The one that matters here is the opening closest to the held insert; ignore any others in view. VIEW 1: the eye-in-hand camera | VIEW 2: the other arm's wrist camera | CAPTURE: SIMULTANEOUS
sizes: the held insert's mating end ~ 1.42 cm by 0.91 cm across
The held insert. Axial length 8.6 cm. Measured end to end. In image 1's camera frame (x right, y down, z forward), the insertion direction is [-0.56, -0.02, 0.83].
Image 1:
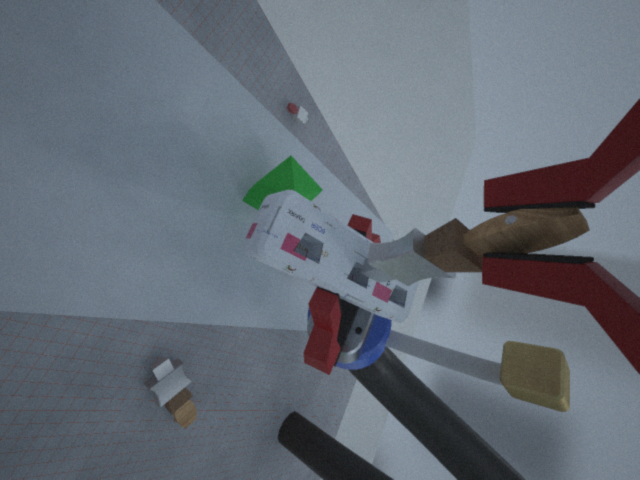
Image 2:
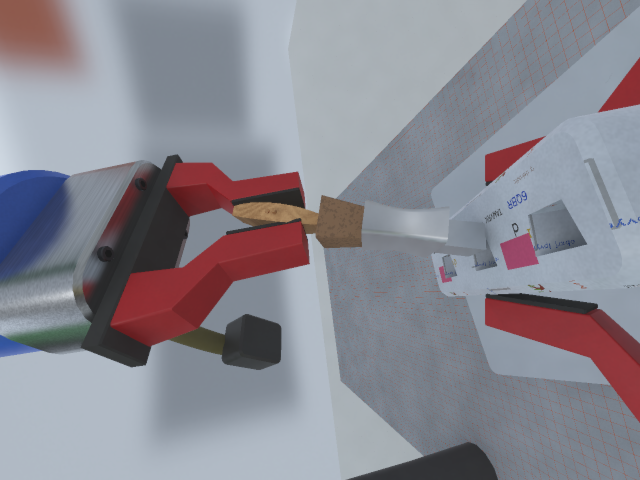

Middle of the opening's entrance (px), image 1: x=360, y=274
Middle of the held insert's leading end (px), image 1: x=370, y=270
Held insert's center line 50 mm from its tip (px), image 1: x=463, y=247
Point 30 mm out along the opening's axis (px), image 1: x=406, y=283
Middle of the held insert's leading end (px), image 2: x=478, y=240
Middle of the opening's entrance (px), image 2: x=481, y=254
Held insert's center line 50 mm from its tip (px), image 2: x=330, y=224
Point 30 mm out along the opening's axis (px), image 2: x=393, y=268
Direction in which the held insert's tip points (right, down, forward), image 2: [0.98, 0.11, -0.18]
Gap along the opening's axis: 0.17 cm
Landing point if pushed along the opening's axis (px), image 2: x=483, y=239
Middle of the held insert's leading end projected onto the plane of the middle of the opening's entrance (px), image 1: x=368, y=269
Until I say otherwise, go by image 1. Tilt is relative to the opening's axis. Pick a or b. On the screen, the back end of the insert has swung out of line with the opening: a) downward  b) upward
b
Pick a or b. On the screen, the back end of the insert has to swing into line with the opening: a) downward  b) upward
a
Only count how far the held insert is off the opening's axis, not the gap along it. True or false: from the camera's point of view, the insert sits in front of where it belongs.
False
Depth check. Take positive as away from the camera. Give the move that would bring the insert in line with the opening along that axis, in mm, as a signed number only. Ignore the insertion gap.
-5.1
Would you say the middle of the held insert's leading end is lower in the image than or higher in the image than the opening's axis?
Higher
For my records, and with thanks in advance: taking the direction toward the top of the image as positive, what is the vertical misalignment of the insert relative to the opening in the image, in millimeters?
+3.2 mm
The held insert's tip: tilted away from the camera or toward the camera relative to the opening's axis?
Toward
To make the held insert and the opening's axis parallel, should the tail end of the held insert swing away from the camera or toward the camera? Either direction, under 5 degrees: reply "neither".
neither
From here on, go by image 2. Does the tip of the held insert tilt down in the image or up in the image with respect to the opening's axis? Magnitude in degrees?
Down, 17 degrees
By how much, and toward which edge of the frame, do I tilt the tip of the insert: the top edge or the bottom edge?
17° toward the top edge
